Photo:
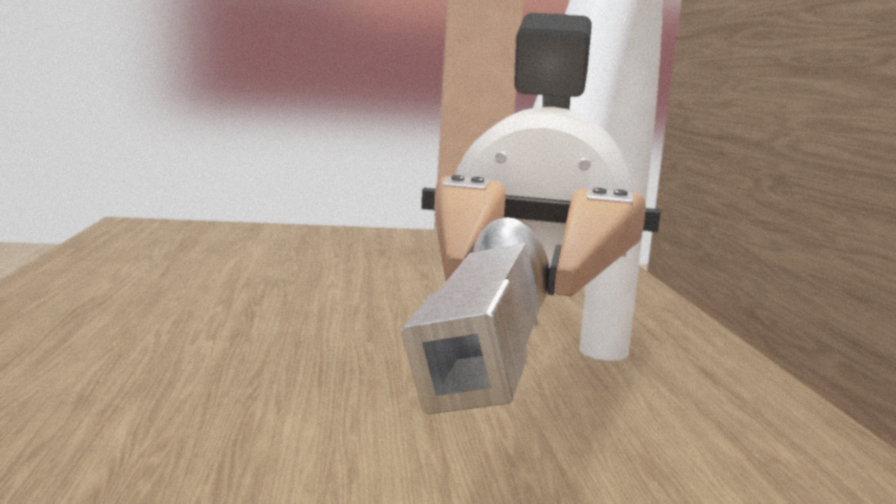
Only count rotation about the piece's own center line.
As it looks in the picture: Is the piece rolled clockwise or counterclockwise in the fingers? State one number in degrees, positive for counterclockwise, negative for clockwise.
17.5
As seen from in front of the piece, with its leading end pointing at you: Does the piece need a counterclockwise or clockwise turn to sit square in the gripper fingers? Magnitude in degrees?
clockwise, 17.5°
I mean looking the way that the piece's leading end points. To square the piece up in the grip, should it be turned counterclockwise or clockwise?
counterclockwise
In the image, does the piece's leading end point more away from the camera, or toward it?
toward
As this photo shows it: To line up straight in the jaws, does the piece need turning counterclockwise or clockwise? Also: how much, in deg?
clockwise, 17.5°
